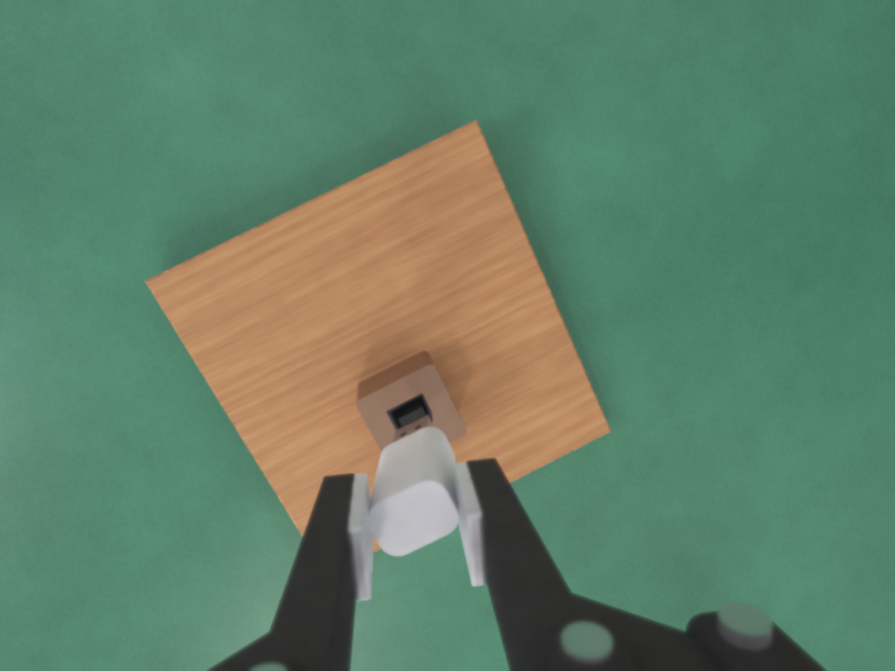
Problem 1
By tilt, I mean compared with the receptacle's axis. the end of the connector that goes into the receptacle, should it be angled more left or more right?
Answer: left
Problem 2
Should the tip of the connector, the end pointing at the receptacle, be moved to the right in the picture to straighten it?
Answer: No
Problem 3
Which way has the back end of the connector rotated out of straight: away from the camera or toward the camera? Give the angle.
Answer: Toward the camera, 3°
